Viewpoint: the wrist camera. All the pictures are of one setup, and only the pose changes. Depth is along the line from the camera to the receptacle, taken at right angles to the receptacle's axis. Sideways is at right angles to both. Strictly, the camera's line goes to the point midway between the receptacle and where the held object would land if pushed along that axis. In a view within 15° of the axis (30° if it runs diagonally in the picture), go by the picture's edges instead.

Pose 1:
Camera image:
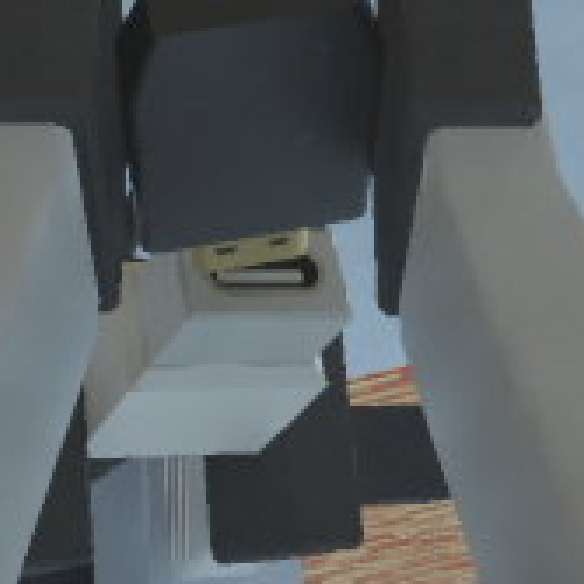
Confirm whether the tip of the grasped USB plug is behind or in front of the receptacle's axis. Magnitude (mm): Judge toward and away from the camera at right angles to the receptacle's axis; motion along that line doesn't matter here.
in front, 2 mm

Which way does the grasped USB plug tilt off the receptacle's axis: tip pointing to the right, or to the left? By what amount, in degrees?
right, 15.4°

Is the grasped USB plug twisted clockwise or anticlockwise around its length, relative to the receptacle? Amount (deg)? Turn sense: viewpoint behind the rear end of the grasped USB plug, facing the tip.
anticlockwise, 0.4°
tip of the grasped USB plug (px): x=248, y=250

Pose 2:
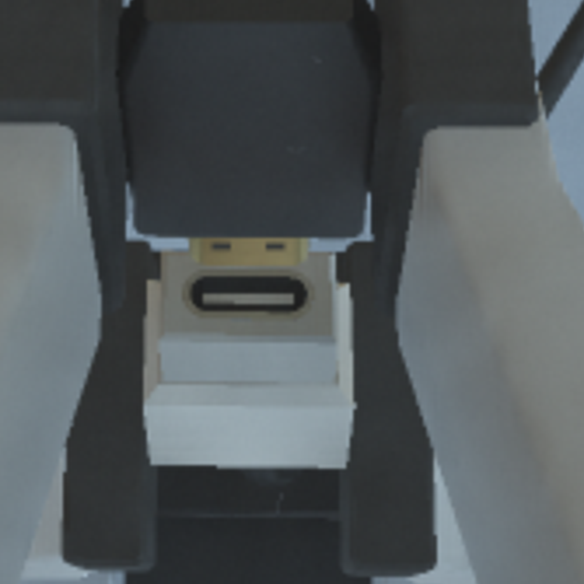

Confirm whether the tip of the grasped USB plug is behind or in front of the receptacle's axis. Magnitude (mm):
0 mm

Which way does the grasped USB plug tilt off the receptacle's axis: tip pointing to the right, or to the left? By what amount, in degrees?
0.0°

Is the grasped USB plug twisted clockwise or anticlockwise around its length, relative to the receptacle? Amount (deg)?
0.0°
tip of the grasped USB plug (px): x=248, y=250
